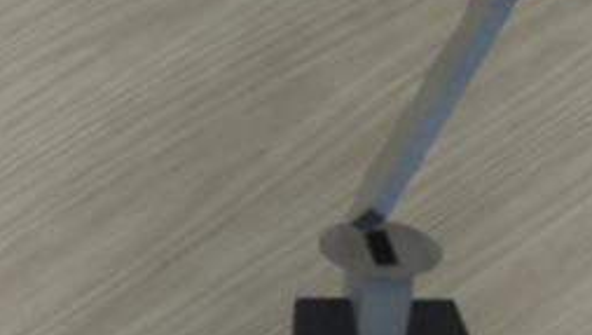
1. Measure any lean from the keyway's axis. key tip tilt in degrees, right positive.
-26
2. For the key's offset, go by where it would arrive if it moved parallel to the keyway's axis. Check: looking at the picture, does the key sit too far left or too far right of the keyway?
Too far left
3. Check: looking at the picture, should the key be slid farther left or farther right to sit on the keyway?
Farther right
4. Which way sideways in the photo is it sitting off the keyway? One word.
left
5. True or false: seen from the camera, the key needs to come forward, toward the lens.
False
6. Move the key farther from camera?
Yes
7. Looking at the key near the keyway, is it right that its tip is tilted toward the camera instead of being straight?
Yes
